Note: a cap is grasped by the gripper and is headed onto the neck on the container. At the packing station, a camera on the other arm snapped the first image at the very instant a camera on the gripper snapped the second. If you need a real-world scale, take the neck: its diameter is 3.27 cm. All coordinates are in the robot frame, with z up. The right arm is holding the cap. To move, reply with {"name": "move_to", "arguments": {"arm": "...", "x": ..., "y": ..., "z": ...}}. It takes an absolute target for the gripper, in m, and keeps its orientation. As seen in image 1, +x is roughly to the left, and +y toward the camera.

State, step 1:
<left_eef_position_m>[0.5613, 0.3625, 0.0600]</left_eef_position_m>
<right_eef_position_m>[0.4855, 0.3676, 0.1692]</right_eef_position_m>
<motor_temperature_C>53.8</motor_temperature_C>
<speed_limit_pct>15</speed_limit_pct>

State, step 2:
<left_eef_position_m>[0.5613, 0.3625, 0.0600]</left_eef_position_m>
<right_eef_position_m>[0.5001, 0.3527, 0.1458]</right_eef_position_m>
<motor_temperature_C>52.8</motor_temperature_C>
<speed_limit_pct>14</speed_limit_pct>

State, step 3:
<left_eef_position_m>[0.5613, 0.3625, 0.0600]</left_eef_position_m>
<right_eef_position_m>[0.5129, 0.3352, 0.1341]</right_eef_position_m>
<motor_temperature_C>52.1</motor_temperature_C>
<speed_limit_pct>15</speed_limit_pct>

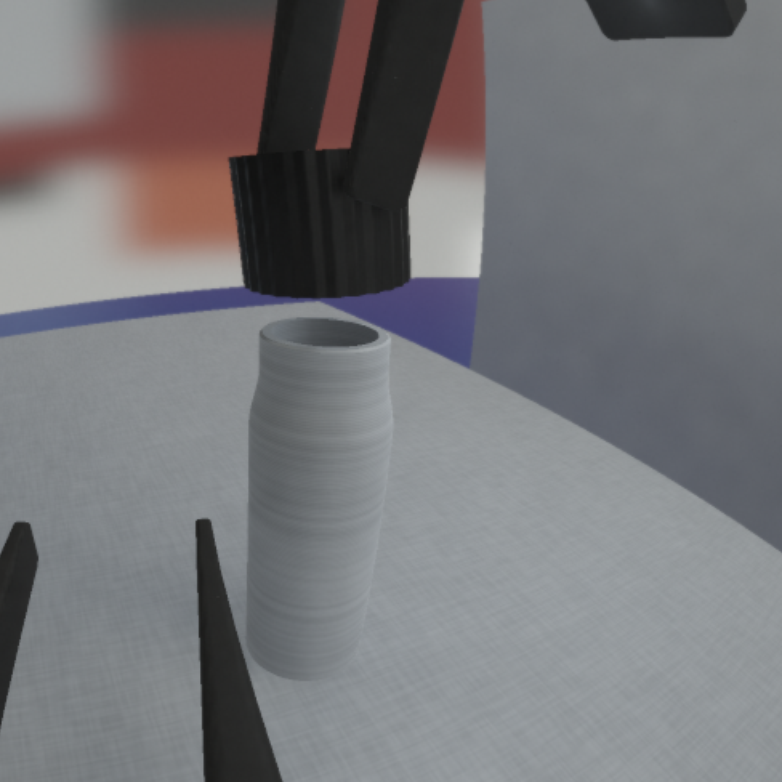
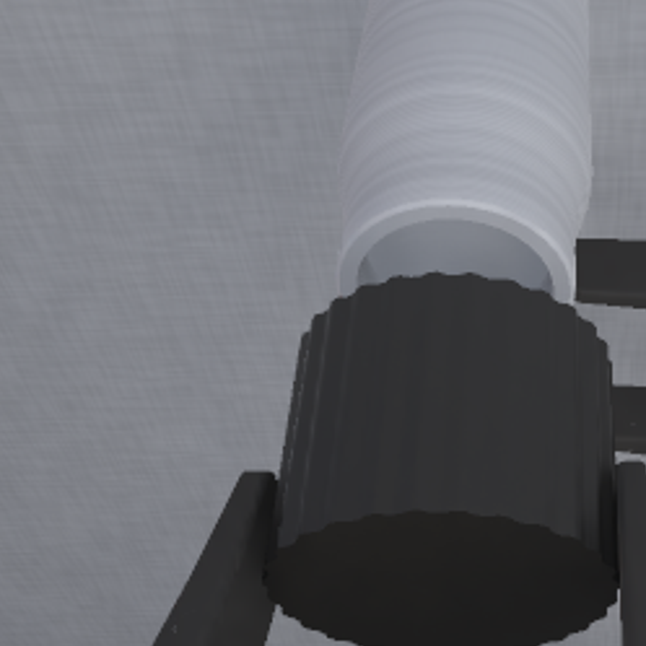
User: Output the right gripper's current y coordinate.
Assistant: 0.3352
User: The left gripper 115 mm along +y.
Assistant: {"name": "move_to", "arguments": {"arm": "left", "x": 0.5613, "y": 0.4775, "z": 0.0600}}
